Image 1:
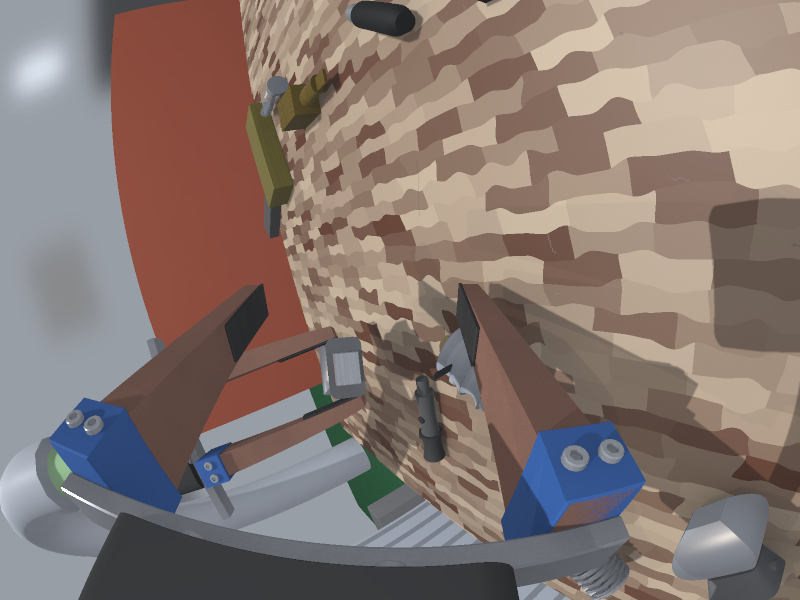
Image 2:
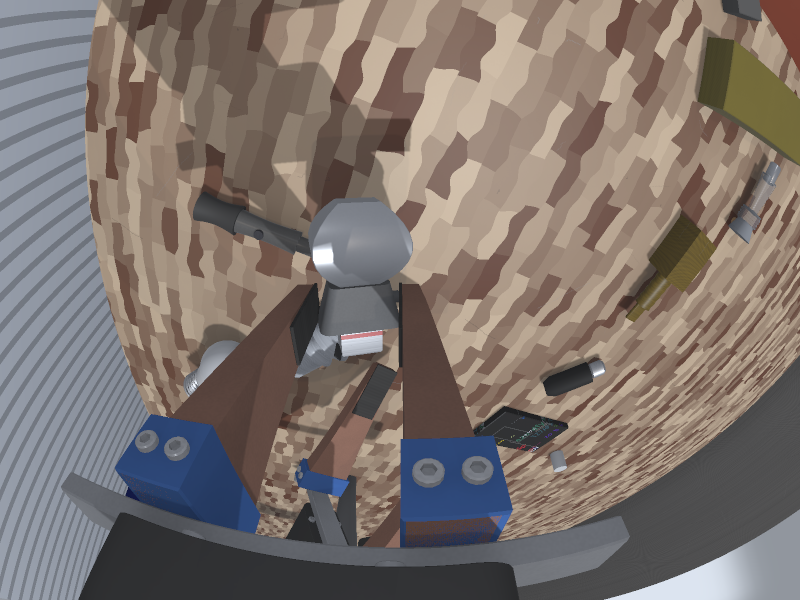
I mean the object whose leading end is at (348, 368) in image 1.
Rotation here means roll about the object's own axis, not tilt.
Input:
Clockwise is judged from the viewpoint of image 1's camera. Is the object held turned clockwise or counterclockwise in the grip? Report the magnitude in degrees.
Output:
17° clockwise
